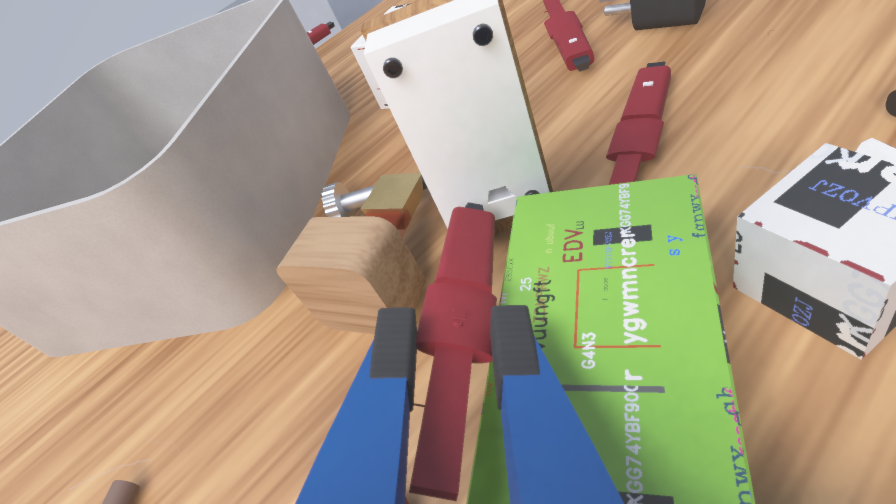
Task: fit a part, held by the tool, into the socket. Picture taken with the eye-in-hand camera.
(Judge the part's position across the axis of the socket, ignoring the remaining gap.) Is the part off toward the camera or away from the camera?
away from the camera

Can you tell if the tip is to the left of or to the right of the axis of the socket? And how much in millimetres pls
left, 8.3 mm

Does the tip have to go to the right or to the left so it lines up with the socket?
right

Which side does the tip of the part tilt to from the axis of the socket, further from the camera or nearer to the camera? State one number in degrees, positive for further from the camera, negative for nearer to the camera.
+10

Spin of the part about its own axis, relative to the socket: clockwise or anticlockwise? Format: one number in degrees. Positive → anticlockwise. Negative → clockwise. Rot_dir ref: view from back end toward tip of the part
-27

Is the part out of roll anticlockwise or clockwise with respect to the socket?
clockwise

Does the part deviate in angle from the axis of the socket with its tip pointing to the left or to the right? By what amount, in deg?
right, 7 degrees

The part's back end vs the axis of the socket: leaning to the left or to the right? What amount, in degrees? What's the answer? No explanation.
left, 7 degrees

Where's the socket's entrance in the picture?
(499, 194)

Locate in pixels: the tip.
(474, 208)

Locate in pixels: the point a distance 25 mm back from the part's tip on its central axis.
(467, 254)

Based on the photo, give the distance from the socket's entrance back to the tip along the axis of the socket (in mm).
3.0 mm

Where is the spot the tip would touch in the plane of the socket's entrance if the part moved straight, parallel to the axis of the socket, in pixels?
(473, 202)
